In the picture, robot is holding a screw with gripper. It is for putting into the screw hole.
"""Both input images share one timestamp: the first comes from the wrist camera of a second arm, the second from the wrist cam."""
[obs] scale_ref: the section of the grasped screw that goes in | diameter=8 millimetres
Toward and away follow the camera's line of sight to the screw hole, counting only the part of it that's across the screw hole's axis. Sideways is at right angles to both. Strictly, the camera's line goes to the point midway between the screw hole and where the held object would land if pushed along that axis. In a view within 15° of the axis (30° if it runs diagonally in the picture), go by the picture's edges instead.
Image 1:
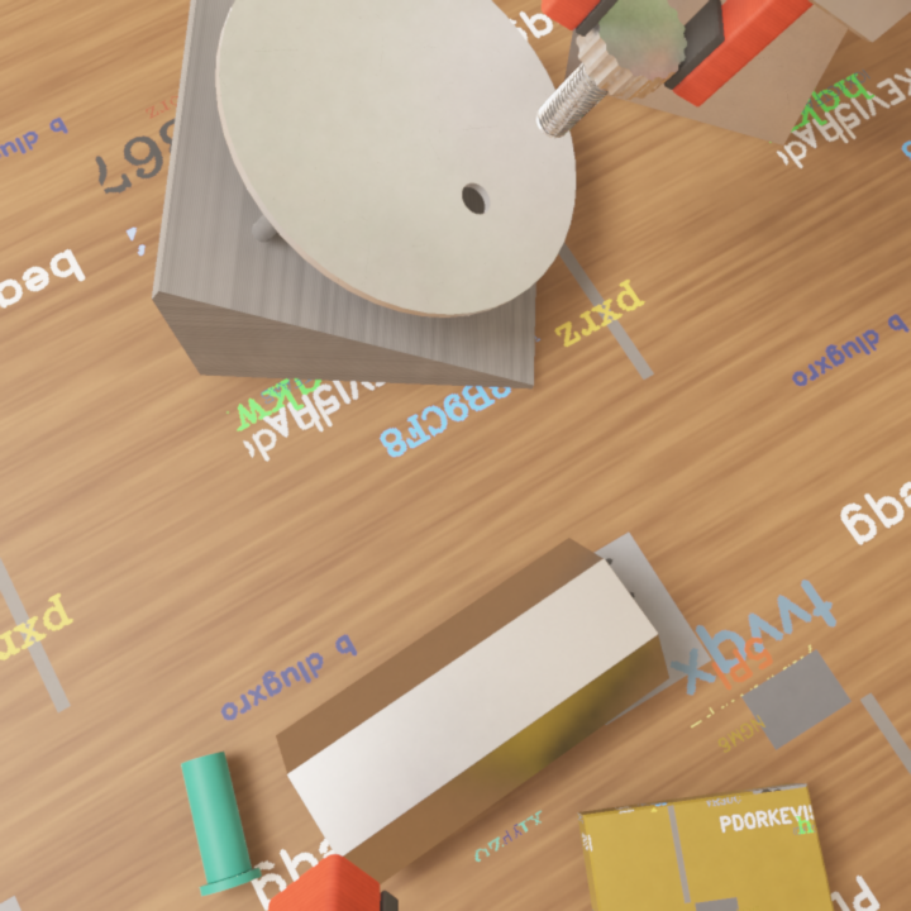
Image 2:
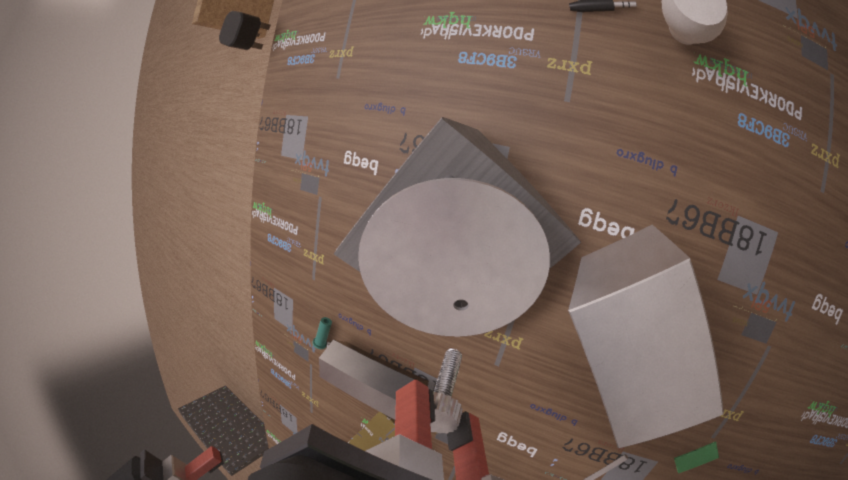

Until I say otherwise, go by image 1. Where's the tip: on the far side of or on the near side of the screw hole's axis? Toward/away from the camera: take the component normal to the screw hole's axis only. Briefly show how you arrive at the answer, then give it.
Image 1: tip at (551, 121), screw hole at (476, 198)
Image 2: tip at (453, 354), screw hole at (460, 305)
Let g be the gap along the axis, d the offset away from image 1's camera, and s the offset downward in image 1
s ≈ -2.9 mm
In image 1 it looks 22.7 mm out along the axis: 0.67 g + 0.75 d + 0.01 s = 22.7
In image 2 it looks -2.5 mm across the axis (right is positive): 0.99 d + 0.13 s = -2.5
Solving: g = 36.3 mm, d = -2.1 mm
So: Near side
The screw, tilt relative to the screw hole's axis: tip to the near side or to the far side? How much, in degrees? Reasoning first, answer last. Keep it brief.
If it were straight, the screw would be seen about 47° from end-on
It's seen about 38° from end-on
Its rear end leans 47 - 38 = 9° to the near side, so its tip points to the far side
So: 9° to the far side
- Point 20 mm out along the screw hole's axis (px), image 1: (522, 162)
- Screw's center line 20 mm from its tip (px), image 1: (597, 75)
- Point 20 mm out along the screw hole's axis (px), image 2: (460, 332)
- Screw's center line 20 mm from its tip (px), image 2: (444, 388)
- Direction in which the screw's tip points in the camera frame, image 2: [0.27, -0.48, 0.84]
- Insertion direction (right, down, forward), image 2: [0.10, -0.53, 0.84]
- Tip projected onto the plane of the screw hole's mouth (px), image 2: (456, 301)
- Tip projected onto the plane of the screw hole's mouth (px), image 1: (463, 193)
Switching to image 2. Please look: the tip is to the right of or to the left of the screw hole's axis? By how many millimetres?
2.5 mm left
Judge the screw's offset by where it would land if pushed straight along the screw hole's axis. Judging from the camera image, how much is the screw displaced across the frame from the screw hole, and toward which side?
2.5 mm toward the left
